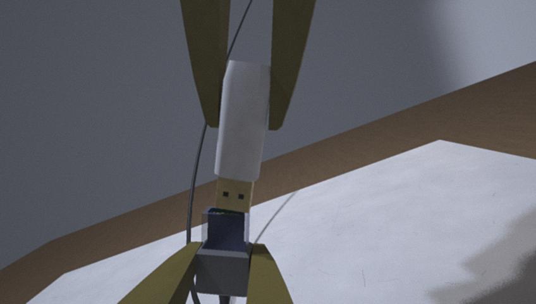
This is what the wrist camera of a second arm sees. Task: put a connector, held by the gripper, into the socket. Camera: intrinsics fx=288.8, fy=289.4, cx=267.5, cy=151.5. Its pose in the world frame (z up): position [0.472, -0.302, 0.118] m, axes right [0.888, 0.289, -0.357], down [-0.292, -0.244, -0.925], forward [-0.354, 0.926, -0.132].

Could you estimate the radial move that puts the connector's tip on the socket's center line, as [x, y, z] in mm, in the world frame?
[-3.1, 1.8, 1.0]
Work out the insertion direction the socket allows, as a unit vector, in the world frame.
[-0.37, -0.14, -0.92]
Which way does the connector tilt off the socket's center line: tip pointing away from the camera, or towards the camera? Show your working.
If it were straight, the connector would be seen about 72° from end-on
It's seen about 65° from end-on
Its back end leans 72 - 65 = 7° towards the camera, so its tip points away from the camera
Answer: away
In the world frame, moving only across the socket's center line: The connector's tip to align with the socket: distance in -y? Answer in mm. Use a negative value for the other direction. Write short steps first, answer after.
Move right ≈ -2.2 mm, along [0.83, 0.40, -0.39]
Move away from the camera ≈ 3.0 mm, along [-0.42, 0.91, 0.04]
y: -2.2 × 0.4 + 3.0 × 0.91 = 1.8 mm
Answer: -1.8
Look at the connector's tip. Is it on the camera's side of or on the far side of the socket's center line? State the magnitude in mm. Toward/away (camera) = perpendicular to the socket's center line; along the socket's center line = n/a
3.0 mm to the camera's side
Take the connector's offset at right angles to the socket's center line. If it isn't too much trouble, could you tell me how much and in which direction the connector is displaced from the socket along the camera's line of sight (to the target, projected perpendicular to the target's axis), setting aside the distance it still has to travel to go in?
3.0 mm toward the camera
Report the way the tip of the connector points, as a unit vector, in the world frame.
[-0.48, -0.06, -0.87]
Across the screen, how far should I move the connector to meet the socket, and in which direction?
2.2 mm to the left
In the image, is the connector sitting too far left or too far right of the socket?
Right
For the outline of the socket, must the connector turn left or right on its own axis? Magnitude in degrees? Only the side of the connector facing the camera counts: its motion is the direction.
0°
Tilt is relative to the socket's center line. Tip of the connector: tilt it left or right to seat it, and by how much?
Right by 5°
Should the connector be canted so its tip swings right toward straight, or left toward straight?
Right
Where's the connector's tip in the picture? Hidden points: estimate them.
[233, 208]
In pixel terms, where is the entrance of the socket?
[226, 211]
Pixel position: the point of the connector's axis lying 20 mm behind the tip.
[239, 153]
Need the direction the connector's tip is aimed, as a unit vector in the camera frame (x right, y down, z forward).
[-0.14, 0.96, 0.23]
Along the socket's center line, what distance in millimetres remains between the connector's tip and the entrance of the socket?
2.1 mm
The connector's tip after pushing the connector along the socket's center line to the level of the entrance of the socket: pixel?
[232, 213]
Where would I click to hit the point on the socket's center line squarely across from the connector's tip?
[226, 205]
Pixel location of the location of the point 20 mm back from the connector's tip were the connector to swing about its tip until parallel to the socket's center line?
[234, 151]
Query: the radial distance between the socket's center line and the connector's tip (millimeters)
3.7
